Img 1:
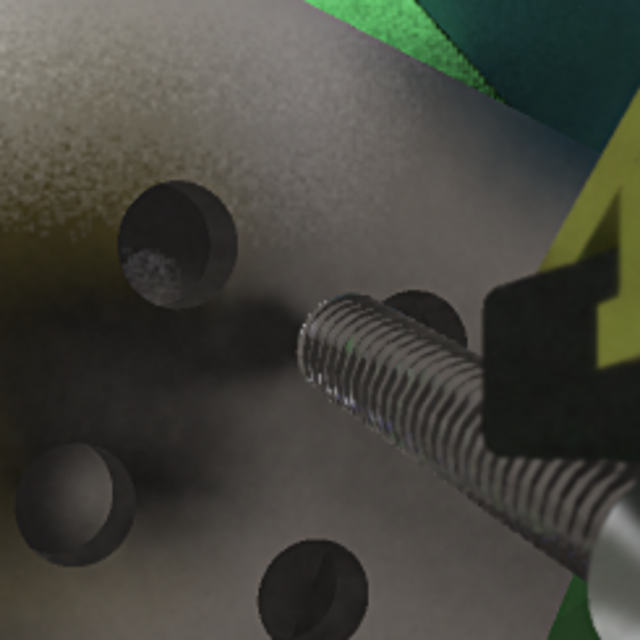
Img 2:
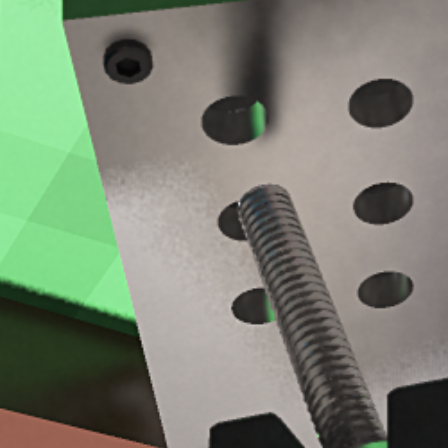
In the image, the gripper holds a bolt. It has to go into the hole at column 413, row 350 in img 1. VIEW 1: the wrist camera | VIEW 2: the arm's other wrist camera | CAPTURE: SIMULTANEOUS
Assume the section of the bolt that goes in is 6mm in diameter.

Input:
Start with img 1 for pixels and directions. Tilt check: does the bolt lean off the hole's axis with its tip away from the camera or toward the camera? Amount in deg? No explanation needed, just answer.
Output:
toward, 1 degree
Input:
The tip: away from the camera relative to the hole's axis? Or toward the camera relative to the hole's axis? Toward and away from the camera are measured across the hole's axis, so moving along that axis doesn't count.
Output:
toward
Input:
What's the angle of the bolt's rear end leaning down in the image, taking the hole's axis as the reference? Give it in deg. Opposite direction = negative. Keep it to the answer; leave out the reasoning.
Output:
10
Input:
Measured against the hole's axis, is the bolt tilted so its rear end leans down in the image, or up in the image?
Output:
down
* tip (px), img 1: (345, 344)
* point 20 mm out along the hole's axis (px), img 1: (576, 373)
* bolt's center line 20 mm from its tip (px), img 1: (503, 443)
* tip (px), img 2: (263, 203)
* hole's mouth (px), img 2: (234, 120)
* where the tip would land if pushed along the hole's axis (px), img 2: (258, 162)
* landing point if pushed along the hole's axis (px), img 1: (305, 339)
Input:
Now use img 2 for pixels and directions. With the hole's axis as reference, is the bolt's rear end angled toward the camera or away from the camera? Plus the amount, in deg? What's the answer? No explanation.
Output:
toward, 4 degrees
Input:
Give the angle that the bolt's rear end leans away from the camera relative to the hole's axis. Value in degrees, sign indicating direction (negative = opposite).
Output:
-4
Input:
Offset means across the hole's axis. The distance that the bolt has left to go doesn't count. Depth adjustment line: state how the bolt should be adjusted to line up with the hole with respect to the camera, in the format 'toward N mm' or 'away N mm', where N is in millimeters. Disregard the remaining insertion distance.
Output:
toward 7 mm
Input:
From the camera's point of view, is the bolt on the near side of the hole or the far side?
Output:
The far side.
